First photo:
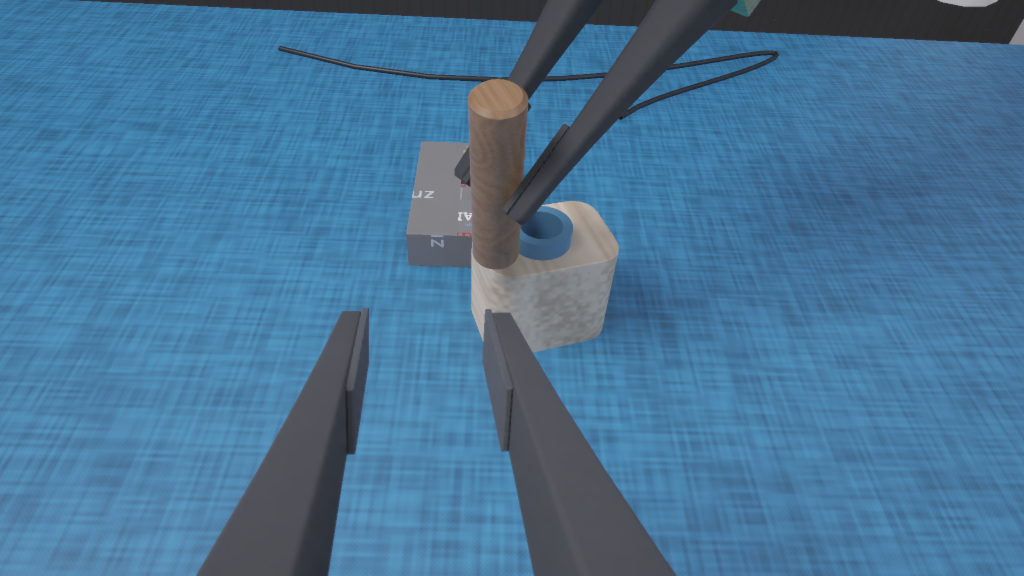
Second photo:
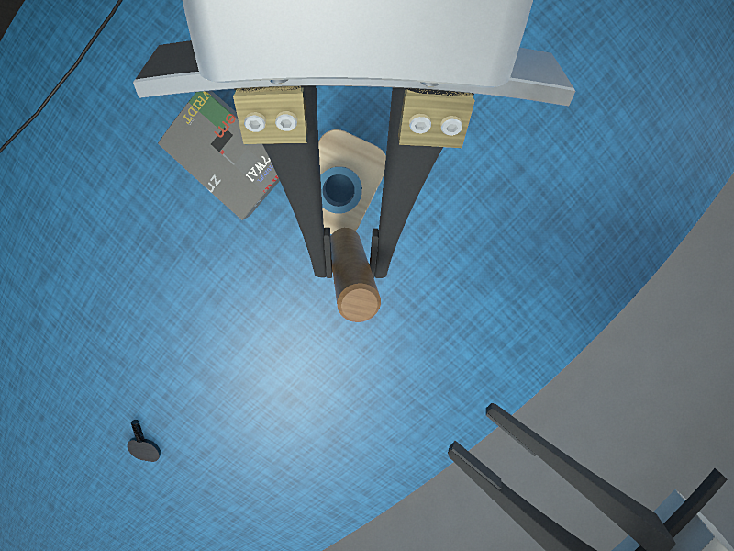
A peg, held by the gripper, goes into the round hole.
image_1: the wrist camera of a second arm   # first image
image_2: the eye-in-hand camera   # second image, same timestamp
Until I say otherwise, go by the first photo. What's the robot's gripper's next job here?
Tilt the peg's back end 10.2 degrees away from the viewer, pivoting on its tip. Move the peg 0.0155 m to the right and 0.0207 m away from the viewer. Then slide it straight in.
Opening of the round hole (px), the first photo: (541,225)
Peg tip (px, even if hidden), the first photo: (495,253)
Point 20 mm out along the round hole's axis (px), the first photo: (546,180)
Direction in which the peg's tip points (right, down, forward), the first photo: [-0.03, 0.58, 0.81]
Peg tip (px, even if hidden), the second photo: (344,241)
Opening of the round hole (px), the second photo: (338,190)
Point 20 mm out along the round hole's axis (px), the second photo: (336,194)
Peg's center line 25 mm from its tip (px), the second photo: (349,260)
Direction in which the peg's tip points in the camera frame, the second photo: [-0.13, -0.41, 0.90]
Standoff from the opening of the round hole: 0.0025 m
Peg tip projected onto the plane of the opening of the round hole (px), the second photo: (344,240)
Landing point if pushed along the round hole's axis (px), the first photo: (495,259)
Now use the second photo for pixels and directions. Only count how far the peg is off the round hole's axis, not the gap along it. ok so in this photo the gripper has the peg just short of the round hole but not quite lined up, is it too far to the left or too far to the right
too far to the right
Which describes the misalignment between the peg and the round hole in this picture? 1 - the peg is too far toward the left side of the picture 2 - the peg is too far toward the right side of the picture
2
